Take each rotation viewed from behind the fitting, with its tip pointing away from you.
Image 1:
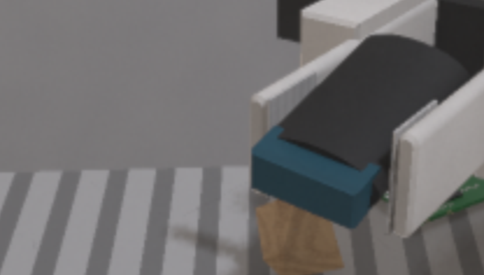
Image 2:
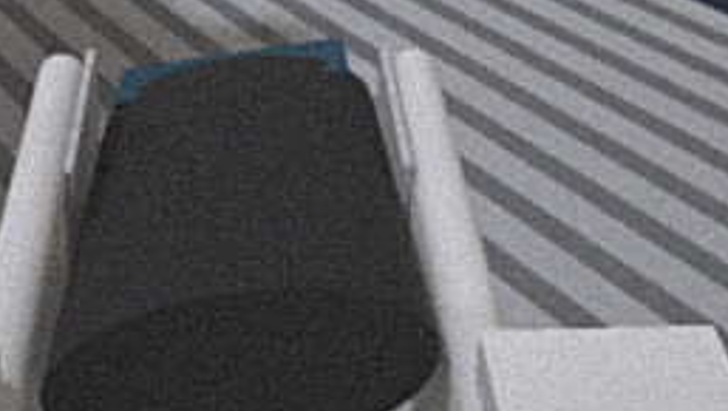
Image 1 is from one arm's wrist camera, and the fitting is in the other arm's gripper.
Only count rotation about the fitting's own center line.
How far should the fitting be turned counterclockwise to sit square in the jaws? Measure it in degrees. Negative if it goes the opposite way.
-8

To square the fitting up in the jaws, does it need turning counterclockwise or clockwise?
Clockwise
